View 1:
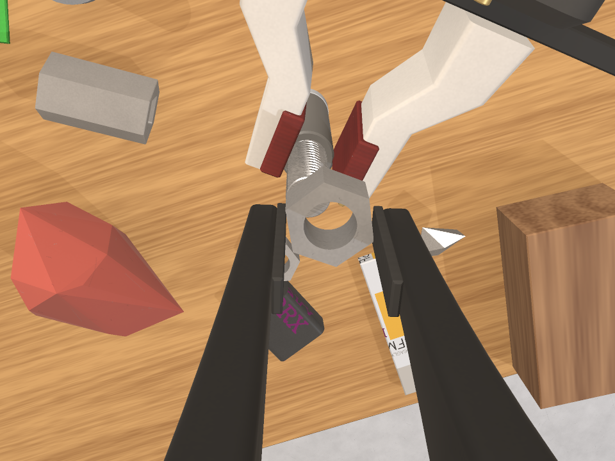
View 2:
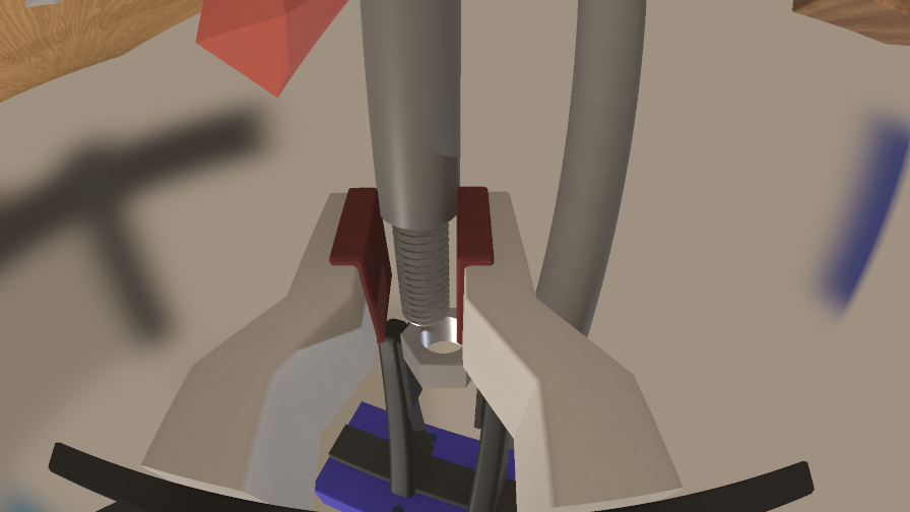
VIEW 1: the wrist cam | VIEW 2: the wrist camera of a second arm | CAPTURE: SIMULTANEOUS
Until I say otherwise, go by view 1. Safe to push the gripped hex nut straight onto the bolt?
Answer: No. Shift the gripped hex nut 4.9 mm left. Then push it straight on.
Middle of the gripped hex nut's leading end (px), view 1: x=328, y=207
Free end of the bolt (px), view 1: x=308, y=198
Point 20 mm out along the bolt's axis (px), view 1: x=309, y=234
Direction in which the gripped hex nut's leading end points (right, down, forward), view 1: [-0.01, -0.46, 0.89]
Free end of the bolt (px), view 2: x=425, y=309
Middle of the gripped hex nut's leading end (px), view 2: x=443, y=334
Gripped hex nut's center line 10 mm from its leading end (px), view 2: x=444, y=358
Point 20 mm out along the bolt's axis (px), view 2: x=429, y=359
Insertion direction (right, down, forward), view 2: [0.00, -0.78, -0.62]
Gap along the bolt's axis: 6.6 mm
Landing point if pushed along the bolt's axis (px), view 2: x=443, y=316
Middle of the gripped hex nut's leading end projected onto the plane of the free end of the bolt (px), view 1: x=327, y=196
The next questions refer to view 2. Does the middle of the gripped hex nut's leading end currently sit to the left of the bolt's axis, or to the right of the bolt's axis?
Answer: Right
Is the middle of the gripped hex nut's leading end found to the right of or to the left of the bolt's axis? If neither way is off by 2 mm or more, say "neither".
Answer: Right
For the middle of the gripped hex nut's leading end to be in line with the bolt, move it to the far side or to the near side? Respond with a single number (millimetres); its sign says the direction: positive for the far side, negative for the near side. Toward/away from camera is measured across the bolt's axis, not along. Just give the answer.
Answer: 2.5
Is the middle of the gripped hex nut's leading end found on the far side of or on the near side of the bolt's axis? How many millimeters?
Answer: 2.5 mm to the near side
